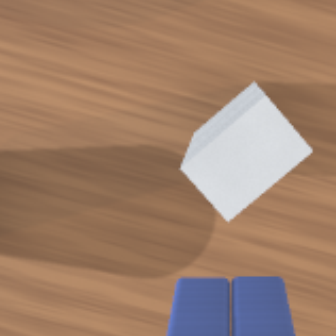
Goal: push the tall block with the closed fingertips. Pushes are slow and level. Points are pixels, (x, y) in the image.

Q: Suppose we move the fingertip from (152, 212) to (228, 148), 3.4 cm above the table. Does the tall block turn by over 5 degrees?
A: No.
